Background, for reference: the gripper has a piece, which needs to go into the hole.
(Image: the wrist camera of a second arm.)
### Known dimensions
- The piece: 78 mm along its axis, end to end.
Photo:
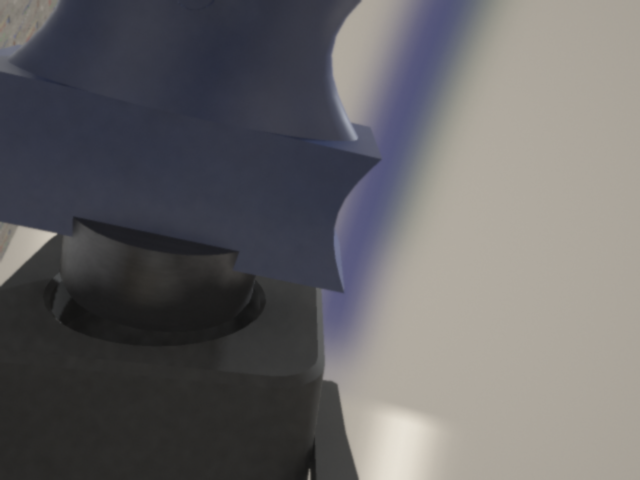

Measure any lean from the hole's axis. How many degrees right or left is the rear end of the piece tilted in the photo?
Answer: 6° right.
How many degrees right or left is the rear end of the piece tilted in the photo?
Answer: 6° right.
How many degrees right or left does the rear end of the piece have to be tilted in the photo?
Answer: 6° left.
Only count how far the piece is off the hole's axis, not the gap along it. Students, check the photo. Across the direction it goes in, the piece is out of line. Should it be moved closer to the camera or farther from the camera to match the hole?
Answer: Farther
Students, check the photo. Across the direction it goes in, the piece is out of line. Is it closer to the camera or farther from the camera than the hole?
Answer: Closer
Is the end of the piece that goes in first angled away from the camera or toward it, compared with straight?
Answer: away
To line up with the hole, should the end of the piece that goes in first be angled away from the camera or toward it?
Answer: toward
